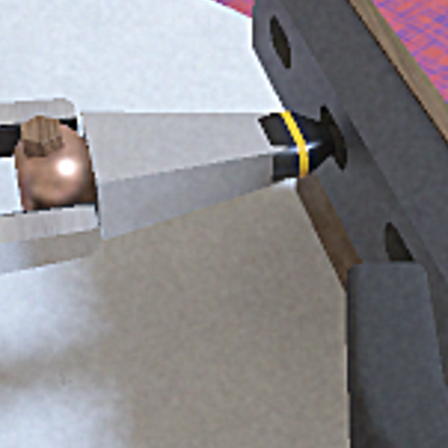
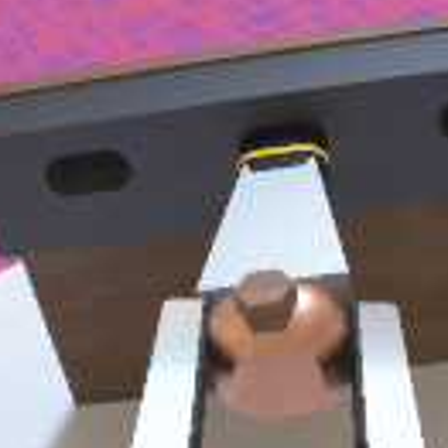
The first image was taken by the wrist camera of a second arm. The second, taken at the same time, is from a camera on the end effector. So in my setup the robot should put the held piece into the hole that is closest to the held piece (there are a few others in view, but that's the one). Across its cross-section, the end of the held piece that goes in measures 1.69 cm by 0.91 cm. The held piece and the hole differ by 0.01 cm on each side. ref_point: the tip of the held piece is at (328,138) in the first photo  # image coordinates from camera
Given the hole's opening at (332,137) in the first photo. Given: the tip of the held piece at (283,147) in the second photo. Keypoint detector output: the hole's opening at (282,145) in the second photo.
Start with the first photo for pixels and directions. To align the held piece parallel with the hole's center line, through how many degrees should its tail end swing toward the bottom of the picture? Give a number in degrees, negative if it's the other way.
0

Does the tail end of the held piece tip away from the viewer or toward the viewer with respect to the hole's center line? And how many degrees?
0 degrees

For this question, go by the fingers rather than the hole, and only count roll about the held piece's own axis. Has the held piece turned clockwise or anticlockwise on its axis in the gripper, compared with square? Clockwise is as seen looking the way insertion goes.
anticlockwise
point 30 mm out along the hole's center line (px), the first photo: (195,160)
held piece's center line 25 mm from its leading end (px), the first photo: (214,156)
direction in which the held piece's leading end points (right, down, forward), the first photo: [0.94, -0.13, 0.31]
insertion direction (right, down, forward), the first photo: [0.94, -0.13, 0.31]
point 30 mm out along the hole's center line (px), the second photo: (281,239)
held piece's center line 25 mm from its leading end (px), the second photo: (281,224)
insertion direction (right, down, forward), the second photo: [0.00, -0.57, 0.82]
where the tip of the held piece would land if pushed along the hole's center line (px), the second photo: (283,145)
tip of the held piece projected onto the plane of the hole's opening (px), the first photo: (333,137)
